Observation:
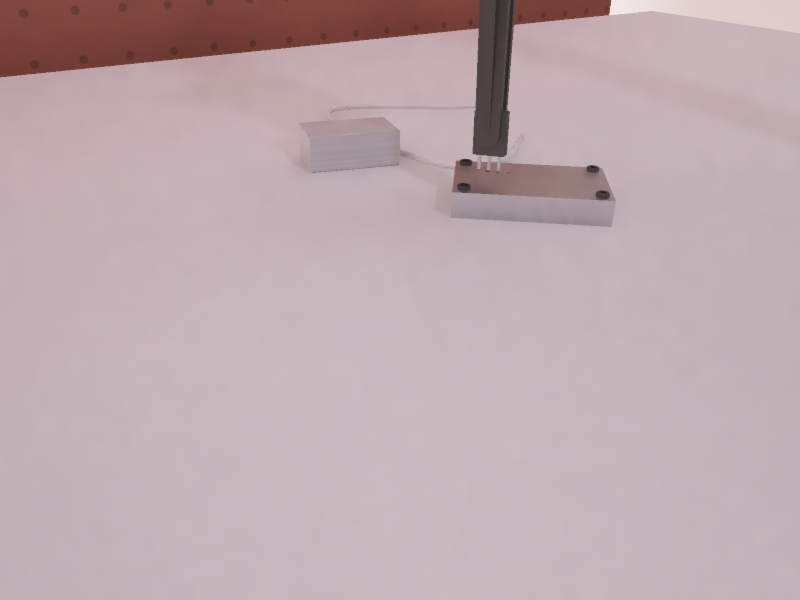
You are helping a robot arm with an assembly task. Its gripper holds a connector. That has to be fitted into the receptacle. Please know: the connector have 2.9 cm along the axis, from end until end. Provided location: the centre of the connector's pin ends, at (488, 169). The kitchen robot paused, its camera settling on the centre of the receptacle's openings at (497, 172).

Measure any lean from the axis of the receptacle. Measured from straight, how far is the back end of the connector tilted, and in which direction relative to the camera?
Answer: 6°, away from the camera

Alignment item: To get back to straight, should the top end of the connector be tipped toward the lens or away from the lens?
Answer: The top end should be tipped 6° toward the lens.

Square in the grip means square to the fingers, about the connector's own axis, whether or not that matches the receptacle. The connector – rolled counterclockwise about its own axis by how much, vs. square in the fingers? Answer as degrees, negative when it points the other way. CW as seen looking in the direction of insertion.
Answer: 0

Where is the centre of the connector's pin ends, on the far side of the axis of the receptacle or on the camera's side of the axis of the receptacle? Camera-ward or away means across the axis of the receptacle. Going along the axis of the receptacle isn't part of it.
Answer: Camera's side

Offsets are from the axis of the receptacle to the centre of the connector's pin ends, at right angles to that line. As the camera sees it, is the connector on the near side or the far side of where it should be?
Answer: the near side

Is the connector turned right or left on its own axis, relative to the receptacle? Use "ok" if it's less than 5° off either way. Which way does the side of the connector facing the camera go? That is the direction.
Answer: Left

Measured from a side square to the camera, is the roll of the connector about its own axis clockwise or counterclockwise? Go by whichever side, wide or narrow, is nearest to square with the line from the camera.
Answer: Clockwise
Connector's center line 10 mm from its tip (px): (489, 149)
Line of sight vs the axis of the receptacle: 71°
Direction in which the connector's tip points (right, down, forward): [-0.01, 0.92, 0.39]

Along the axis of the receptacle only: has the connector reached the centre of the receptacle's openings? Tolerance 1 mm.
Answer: No
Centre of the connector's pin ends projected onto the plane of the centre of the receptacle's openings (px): (488, 176)
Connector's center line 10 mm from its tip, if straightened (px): (490, 150)
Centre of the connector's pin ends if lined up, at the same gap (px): (498, 165)
